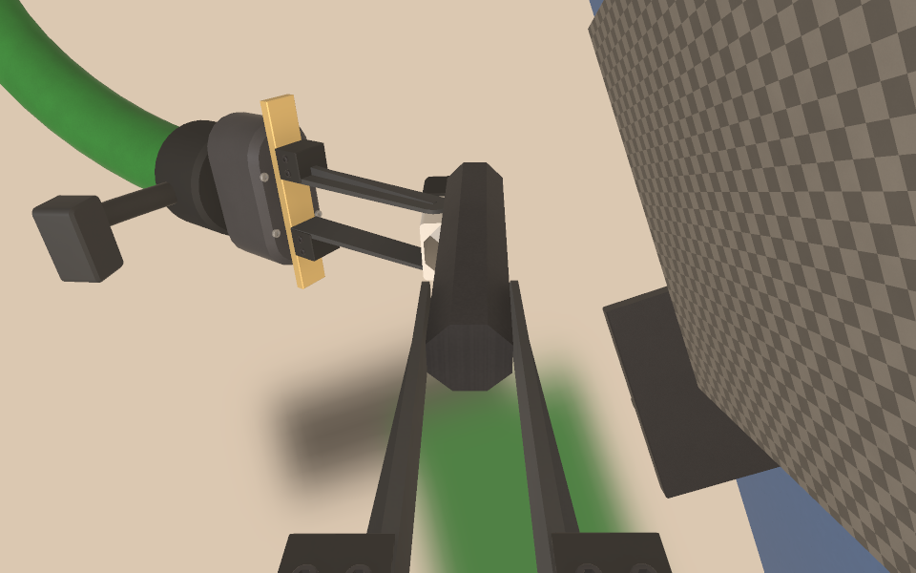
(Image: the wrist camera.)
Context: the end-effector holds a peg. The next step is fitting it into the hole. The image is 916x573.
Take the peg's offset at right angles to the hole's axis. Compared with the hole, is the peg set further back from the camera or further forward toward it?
Further forward
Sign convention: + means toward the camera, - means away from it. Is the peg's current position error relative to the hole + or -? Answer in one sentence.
The error is +.
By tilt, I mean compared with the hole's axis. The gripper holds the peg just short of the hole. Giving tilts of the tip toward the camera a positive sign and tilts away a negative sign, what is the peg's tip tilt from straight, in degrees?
+4°
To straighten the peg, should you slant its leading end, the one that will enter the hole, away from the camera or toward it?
away
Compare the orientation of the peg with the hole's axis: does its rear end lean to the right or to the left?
Left
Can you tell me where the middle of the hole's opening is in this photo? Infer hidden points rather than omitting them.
(453, 251)
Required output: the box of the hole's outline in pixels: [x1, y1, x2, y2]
[423, 225, 482, 277]
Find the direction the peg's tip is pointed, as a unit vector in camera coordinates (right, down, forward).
[0.04, -0.55, 0.83]
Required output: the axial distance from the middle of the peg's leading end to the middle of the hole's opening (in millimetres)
6 mm
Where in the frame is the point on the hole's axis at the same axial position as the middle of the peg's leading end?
(452, 257)
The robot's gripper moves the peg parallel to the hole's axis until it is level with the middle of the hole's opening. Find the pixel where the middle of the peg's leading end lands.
(474, 183)
